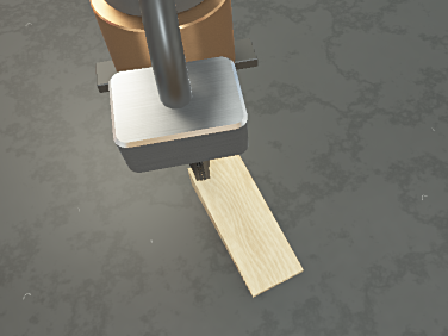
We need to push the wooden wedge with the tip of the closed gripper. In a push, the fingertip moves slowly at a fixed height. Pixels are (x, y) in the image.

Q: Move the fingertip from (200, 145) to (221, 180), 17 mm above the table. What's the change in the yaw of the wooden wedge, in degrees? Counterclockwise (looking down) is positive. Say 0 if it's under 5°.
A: 0
